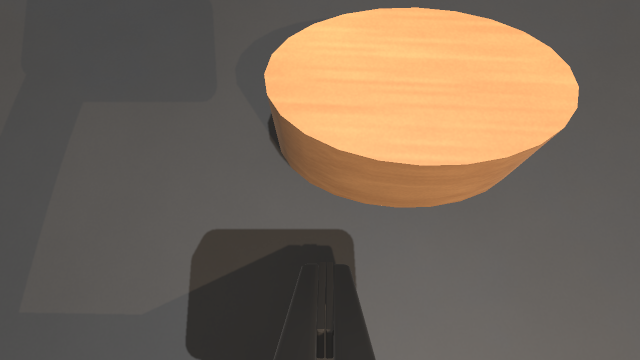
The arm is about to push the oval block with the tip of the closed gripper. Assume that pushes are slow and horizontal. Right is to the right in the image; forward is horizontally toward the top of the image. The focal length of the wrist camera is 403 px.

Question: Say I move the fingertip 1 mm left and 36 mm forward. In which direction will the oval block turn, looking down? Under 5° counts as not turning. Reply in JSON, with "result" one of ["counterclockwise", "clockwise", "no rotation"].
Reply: {"result": "clockwise"}
